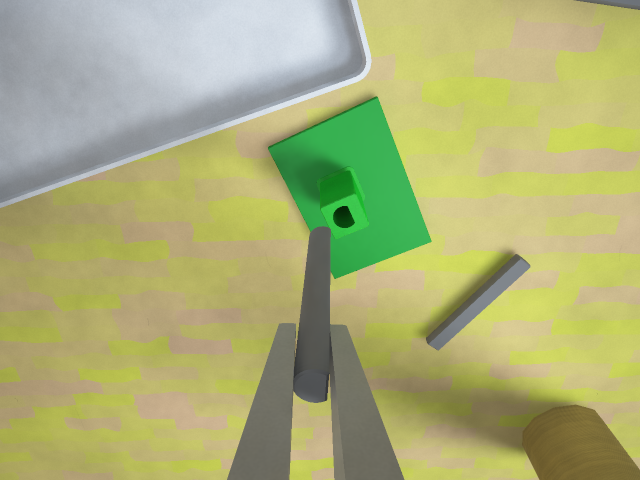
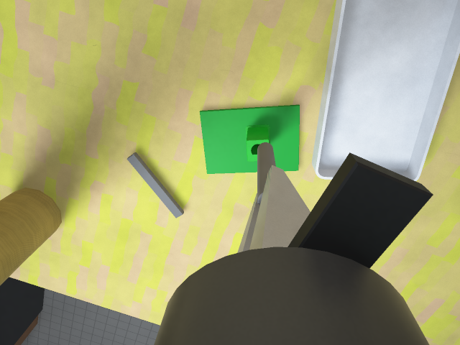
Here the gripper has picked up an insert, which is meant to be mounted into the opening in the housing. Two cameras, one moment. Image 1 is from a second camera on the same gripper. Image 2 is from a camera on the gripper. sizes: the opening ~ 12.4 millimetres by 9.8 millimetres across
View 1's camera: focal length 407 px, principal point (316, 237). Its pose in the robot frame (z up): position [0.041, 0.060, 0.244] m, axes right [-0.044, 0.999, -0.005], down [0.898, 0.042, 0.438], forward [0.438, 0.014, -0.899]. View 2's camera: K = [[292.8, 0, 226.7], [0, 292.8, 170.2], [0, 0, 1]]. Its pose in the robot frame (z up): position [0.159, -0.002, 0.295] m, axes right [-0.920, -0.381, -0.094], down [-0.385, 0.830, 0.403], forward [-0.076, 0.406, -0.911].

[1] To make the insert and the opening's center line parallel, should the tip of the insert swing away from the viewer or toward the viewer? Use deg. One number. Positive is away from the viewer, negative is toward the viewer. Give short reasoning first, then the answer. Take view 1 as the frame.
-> Tip at (322, 237)
50 mm back along its center line: (319, 303)
If it were straight, that would be at (323, 301)
The difference has a component of 1.4 px away from the viewer
At about 2.43 px/mm, that's 1.4 / 2.43 = 0.6 mm
Its rear end leans asin(0.6 / 50) = 1° that way, so its tip points toward the viewer
So: +1
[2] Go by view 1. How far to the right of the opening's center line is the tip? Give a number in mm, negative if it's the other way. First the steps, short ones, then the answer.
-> Tip at (322, 237), opening at (344, 217)
Gap along the axis ≈ 26.3 mm
Pushed straight in, it lands at (322, 215)
Its miss has a component of 22.6 px to the left
Scale that way ≈ 1.96 px/mm
Offset = 22.6 / 1.96 = 11.5 mm
So: -11.5
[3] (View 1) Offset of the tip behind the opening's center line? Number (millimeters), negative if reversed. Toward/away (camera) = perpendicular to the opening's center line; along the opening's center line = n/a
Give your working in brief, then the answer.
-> View 1: tip at (322, 237), opening at (344, 217)
View 2: tip at (265, 149), opening at (258, 150)
Let g be the gap along the axis, d the offset away from view 1's camera, and s the offset to the right in view 1
s ≈ -11.5 mm
In view 1 it looks 7.7 mm out along the axis: 0.4 g + 0.92 d + 0.06 s = 7.7
In view 2 it looks -0.8 mm out along the axis: 0.34 g - 0.28 d + 0.9 s = -0.8
Solving: g = 26.2 mm, d = -2.3 mm
So: -2.3
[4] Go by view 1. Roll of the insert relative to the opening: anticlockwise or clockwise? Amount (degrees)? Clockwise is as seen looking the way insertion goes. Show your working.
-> Across its tip, its midline runs from (313, 237) to (331, 238)
Matched to the opening, that would run from (314, 240) to (330, 234)
So it's rolled about 27° clockwise
So: Clockwise, 27°
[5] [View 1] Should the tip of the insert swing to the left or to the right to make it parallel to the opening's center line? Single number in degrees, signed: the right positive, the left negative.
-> -2
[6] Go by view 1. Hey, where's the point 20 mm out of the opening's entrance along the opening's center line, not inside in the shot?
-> (347, 233)
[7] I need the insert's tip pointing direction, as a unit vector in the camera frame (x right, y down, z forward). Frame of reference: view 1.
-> [0.04, -0.45, 0.89]
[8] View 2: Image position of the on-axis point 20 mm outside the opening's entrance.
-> (258, 159)
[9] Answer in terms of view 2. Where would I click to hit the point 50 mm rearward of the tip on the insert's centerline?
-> (267, 174)
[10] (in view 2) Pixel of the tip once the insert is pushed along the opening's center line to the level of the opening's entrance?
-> (264, 139)
